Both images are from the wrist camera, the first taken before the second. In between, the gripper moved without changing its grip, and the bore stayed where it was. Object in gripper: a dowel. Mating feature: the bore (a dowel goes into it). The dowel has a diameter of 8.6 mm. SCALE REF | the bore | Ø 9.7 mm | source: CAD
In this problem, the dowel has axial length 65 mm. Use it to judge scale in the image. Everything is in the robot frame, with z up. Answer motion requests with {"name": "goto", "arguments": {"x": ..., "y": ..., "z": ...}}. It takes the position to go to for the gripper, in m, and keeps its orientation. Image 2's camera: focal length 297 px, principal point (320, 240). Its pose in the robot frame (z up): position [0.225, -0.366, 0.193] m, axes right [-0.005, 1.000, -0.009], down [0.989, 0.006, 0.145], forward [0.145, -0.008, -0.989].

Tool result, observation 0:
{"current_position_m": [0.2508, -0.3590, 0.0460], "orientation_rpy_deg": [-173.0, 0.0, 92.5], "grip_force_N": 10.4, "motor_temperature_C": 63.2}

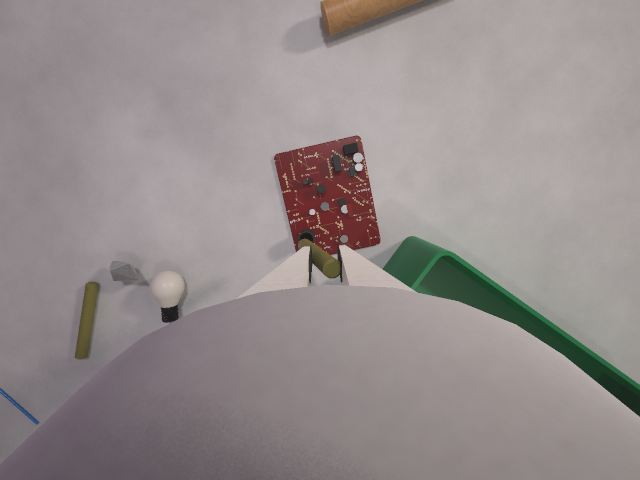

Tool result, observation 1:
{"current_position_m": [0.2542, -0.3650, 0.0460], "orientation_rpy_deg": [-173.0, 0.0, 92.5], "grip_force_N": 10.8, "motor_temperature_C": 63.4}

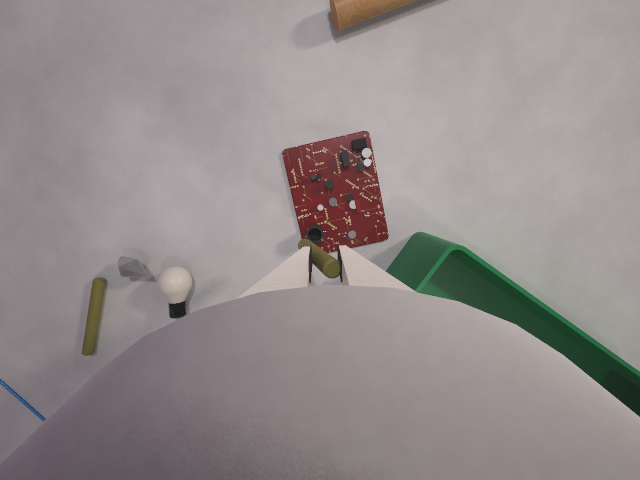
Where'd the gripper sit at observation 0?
[0.2508, -0.3590, 0.0460]

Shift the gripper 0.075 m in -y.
{"name": "goto", "arguments": {"x": 0.2542, "y": -0.4400, "z": 0.0460}}
